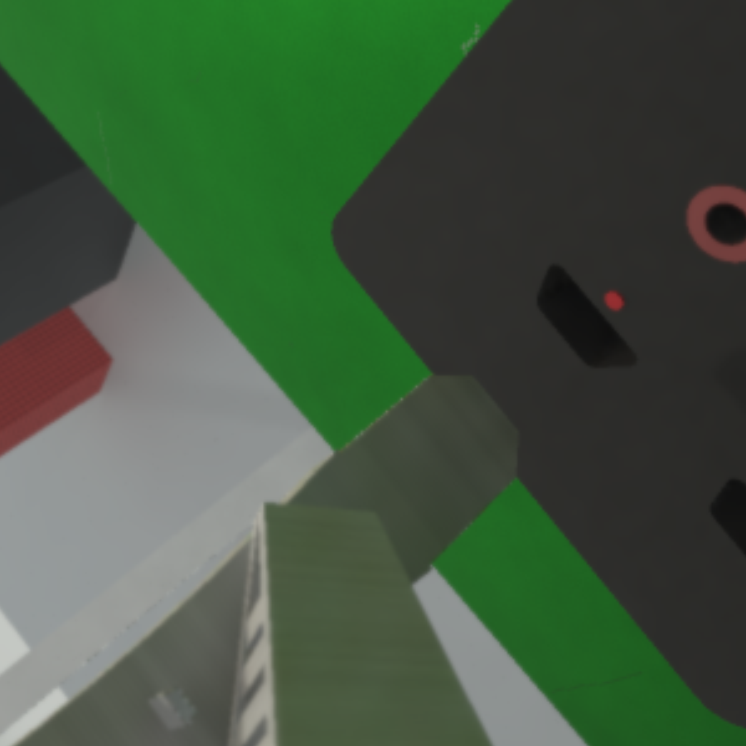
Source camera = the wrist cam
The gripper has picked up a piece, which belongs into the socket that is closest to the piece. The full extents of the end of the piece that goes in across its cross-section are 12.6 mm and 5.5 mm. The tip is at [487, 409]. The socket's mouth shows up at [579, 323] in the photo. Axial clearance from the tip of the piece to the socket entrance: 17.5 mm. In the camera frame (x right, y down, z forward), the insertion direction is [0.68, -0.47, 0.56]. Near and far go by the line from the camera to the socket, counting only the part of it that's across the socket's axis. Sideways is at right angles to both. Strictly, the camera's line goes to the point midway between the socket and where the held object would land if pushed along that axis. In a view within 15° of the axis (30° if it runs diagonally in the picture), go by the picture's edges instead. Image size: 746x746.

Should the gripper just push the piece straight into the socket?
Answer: Yes. It's lined up and straight, so guide it straight in.
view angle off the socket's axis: 44.5°
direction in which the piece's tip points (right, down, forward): [0.68, -0.47, 0.57]
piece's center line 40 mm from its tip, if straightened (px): [185, 686]
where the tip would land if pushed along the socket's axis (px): [579, 324]
